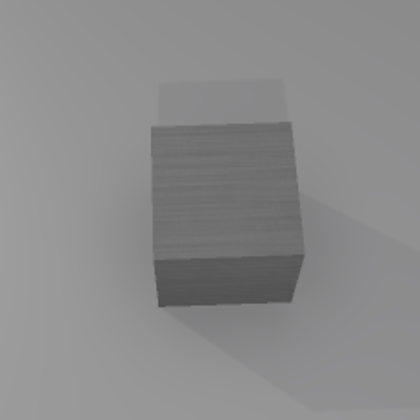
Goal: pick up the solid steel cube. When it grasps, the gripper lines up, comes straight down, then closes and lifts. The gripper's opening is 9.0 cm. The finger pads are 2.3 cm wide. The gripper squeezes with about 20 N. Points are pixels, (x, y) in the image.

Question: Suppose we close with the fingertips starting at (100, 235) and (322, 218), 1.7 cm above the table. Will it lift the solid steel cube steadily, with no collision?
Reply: Yes.
